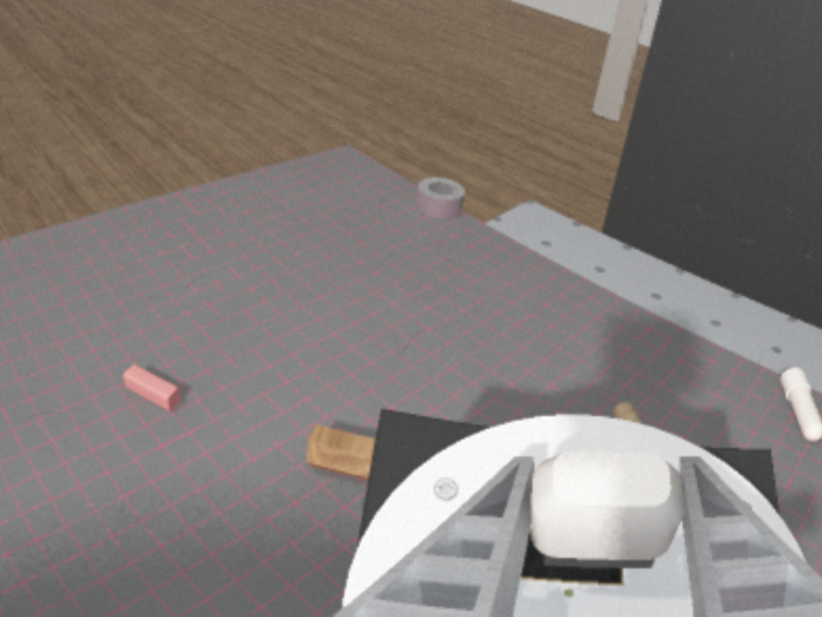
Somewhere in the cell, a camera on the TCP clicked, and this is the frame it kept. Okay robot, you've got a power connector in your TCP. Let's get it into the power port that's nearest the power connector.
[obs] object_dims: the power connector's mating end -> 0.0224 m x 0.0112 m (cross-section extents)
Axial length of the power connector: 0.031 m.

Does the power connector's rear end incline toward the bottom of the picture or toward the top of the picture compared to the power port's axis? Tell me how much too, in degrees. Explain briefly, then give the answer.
Leading end at (597, 544)
30 mm back along its center line: (611, 481)
If it were straight, that would be at (636, 506)
The difference has a component of 24.4 px toward the top of the picture
At about 5.12 px/mm, that's 24.4 / 5.12 = 4.8 mm
Its rear end leans asin(4.8 / 30) = 9° that way, so its leading end points toward the bottom of the picture
So: 9 degrees up
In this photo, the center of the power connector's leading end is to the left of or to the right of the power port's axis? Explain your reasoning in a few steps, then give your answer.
Leading end at (597, 544), power port at (569, 555)
Gap along the axis ≈ 5.6 mm
Pushed straight in, it lands at (591, 550)
Its miss has a component of 22.2 px to the right
Scale that way ≈ 4.53 px/mm
Offset = 22.2 / 4.53 = 4.9 mm
So: right
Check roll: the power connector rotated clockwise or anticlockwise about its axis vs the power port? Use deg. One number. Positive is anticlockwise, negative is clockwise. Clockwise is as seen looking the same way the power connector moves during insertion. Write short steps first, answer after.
Across its leading end, its midline runs from (544, 542) to (650, 545)
Matched to the power port, that would run from (544, 542) to (650, 544)
So it's rolled about 1° clockwise
So: -1
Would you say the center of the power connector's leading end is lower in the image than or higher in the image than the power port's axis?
higher
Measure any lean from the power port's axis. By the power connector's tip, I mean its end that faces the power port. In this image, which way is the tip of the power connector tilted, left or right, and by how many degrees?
Right, 8 degrees
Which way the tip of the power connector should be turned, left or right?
It should be turned to the left.
